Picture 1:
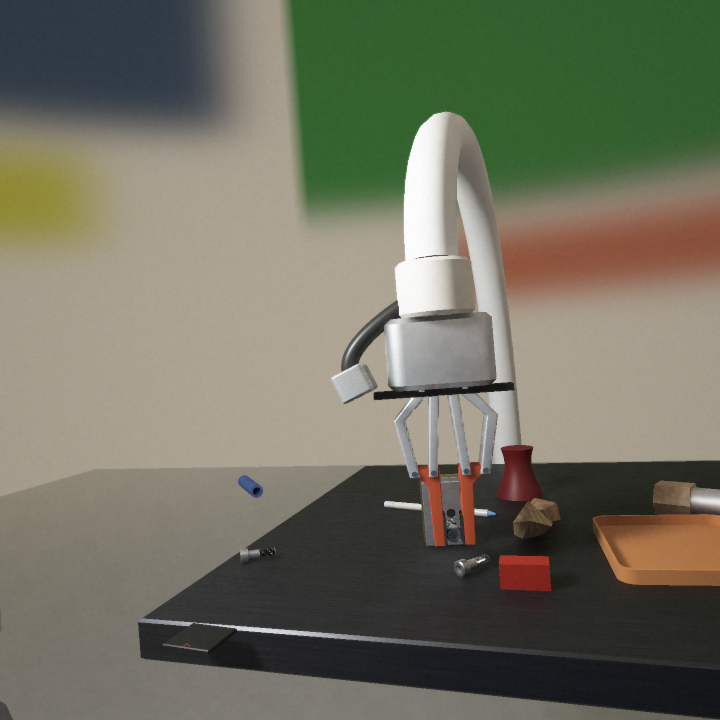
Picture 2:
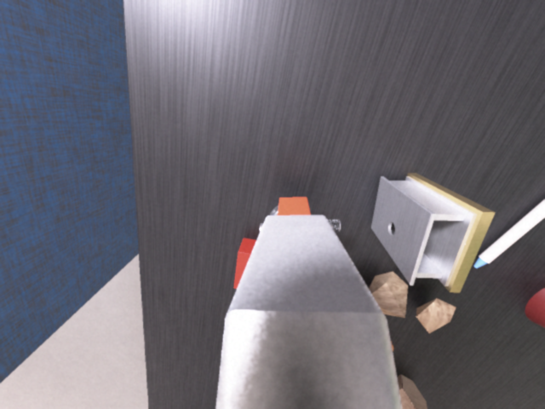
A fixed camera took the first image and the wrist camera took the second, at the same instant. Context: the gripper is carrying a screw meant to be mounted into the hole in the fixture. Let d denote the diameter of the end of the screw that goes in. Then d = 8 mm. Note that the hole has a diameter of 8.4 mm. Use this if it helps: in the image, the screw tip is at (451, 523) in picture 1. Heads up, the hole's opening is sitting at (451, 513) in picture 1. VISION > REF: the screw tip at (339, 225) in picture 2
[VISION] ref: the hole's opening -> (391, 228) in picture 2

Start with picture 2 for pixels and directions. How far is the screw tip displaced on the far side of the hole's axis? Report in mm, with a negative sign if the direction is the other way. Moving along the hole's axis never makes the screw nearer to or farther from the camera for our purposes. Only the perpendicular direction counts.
-0.8
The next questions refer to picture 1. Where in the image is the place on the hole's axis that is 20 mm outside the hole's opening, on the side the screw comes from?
(452, 519)
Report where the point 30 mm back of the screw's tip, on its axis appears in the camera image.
(454, 534)
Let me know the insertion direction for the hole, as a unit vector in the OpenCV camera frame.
[0.10, -0.01, 0.99]
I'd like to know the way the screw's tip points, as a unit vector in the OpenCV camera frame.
[0.08, 0.00, 1.00]
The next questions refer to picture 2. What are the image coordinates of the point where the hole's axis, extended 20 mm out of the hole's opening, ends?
(357, 228)
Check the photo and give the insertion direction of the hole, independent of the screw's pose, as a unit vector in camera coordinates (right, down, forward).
[1.00, 0.01, -0.05]
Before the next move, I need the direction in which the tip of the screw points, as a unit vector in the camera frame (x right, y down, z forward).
[1.00, -0.01, -0.05]
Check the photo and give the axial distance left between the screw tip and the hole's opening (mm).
31.3 mm
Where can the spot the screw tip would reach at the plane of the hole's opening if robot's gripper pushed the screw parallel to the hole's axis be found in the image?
(392, 226)
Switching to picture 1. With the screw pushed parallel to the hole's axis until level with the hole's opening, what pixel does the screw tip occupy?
(449, 513)
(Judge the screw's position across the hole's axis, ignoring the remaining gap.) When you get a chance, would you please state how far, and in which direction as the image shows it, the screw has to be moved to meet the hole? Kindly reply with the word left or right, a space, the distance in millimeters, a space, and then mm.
right 1.7 mm
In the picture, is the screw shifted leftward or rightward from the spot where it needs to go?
It's shifted leftward.
